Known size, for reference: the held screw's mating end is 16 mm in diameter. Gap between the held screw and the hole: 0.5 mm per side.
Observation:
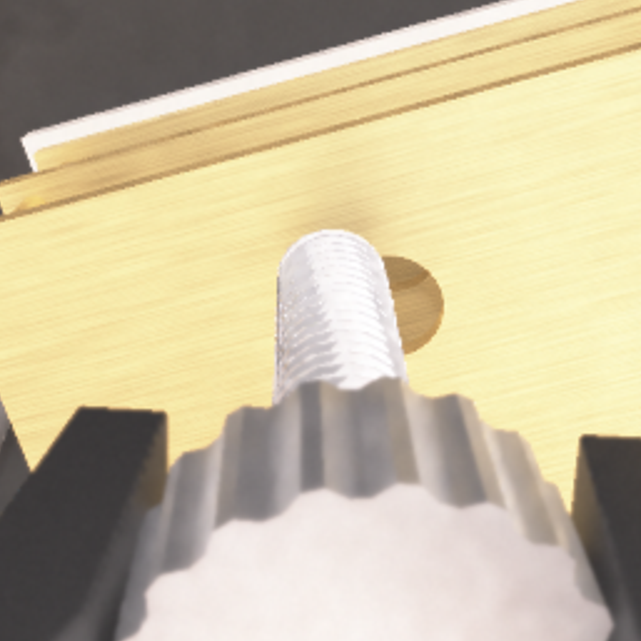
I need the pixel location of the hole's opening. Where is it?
[388, 307]
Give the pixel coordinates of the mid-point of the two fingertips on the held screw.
[367, 530]
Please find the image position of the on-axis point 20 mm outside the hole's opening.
[386, 373]
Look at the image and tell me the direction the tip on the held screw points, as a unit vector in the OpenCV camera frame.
[-0.09, -0.26, 0.96]
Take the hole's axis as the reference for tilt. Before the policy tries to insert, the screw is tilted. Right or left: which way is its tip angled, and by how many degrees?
Left, 6 degrees
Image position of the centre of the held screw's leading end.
[331, 277]
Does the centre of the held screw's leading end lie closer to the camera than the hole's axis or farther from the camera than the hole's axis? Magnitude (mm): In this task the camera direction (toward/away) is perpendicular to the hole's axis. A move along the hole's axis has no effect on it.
closer, 7.0 mm
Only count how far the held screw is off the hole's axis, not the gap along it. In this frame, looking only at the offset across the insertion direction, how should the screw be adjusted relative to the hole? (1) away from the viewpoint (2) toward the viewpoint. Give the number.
1
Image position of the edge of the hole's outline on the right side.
[443, 312]
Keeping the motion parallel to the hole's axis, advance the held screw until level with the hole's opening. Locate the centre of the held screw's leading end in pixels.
[334, 258]
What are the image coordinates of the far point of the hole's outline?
[383, 357]
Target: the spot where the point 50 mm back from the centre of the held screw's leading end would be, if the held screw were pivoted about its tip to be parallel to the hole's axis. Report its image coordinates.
[296, 489]
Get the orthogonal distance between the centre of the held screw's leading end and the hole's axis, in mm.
11.3 mm
